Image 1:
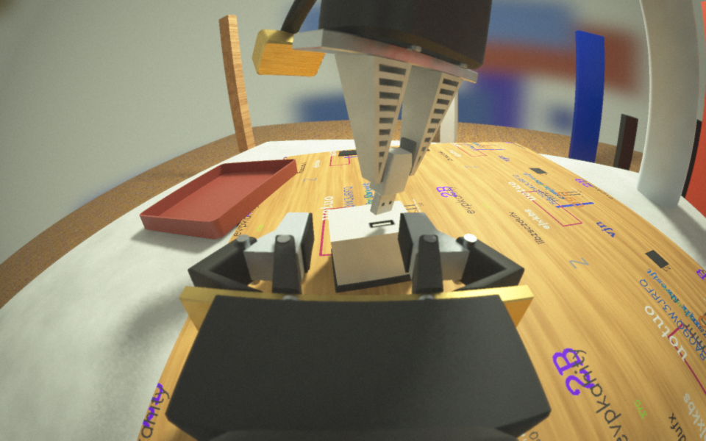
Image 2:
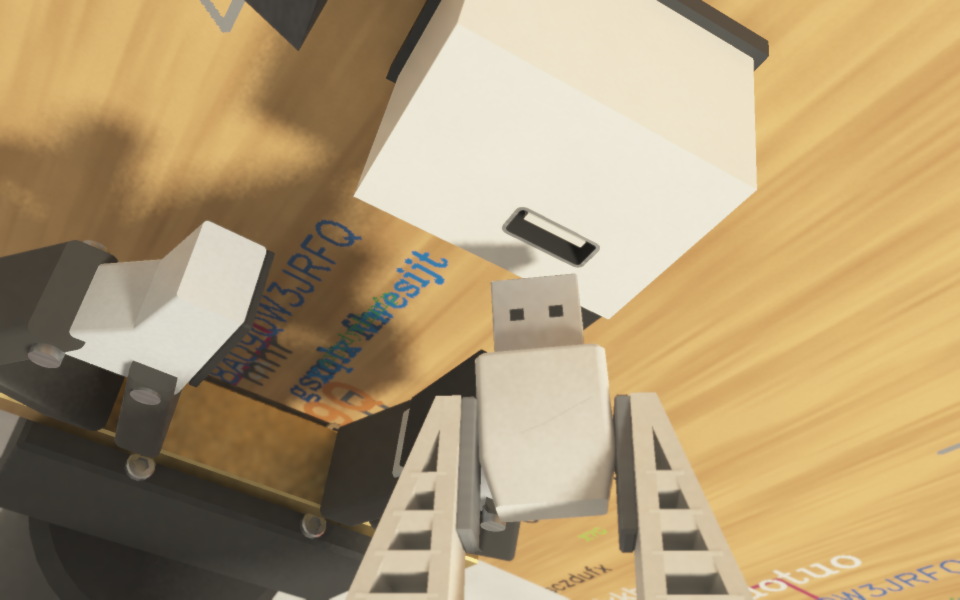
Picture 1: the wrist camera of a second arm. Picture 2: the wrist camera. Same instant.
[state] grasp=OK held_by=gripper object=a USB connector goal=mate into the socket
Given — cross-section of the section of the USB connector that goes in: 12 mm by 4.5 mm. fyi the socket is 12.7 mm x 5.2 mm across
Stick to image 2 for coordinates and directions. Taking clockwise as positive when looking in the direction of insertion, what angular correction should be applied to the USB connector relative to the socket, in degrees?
33°
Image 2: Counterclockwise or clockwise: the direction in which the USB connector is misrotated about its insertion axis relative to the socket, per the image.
counterclockwise
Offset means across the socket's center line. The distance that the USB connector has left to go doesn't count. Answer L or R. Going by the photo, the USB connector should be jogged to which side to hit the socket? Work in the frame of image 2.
R
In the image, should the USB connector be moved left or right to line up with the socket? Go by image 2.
Right
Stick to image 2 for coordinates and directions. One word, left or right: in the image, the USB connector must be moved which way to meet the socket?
right
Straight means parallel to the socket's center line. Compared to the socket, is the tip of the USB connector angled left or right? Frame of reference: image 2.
Left.
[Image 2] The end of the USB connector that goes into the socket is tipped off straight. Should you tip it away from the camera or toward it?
away
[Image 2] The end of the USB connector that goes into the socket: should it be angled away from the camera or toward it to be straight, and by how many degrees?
Away from the camera, 11°
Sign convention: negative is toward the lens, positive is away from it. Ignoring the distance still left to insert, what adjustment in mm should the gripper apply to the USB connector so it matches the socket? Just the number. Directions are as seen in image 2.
-1.1
